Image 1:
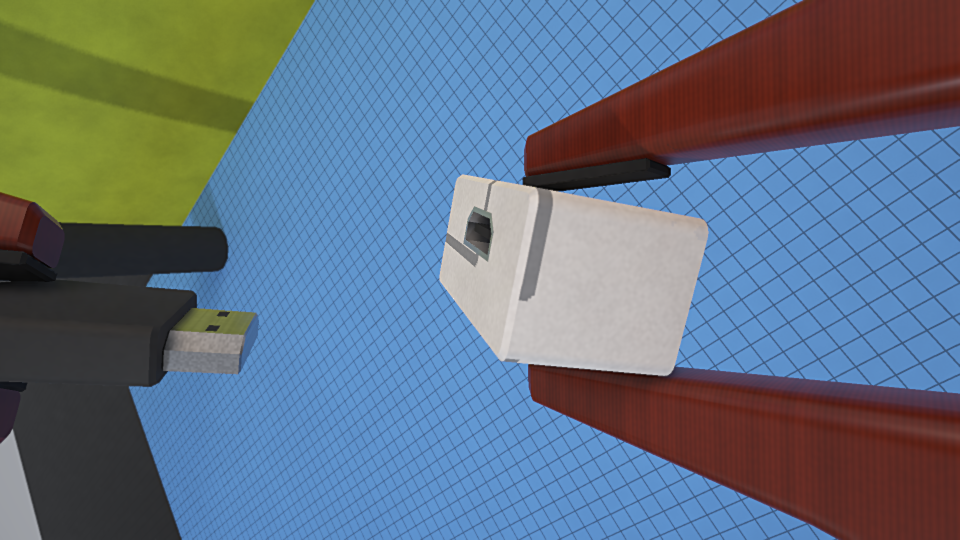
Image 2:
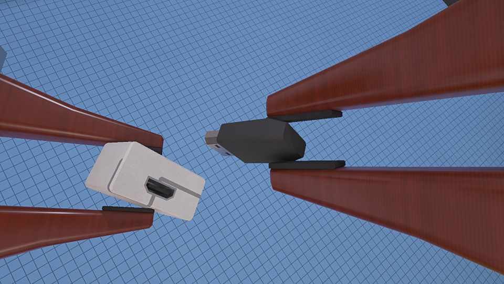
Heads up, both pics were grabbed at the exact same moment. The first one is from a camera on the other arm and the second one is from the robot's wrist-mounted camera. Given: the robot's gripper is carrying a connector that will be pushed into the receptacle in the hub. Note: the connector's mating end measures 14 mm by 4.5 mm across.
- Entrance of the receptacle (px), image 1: (478, 230)
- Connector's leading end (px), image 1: (251, 338)
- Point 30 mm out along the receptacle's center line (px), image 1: (272, 198)
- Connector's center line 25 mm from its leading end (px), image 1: (38, 325)
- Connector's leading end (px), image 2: (216, 145)
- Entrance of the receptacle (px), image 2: (160, 189)
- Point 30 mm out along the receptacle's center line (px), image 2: (205, 196)
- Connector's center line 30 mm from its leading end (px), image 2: (282, 141)
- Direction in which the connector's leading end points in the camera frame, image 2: [-0.79, 0.05, 0.62]
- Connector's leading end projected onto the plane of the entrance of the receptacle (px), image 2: (170, 146)
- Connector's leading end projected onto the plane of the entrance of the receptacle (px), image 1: (461, 357)

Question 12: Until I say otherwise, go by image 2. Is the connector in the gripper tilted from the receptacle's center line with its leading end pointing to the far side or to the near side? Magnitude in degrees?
Near side, 1.1 degrees

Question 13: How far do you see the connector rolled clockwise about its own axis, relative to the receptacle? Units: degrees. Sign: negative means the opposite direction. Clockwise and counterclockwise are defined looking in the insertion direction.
0.7

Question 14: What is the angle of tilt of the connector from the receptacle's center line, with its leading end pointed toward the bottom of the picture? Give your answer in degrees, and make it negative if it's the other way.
1.7

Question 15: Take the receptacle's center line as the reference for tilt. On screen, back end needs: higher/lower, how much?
Lower, 1.7°

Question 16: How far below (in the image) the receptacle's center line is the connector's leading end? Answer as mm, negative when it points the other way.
-19

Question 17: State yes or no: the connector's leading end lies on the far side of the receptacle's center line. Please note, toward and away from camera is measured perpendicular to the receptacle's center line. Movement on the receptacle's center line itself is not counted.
Yes

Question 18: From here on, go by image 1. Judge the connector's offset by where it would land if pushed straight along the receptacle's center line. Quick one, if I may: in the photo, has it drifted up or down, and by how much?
Down, 20 mm

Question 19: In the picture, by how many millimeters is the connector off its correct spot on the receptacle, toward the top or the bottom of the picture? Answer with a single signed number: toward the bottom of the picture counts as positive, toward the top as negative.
+20 mm

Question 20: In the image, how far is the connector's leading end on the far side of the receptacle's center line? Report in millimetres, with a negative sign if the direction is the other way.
1
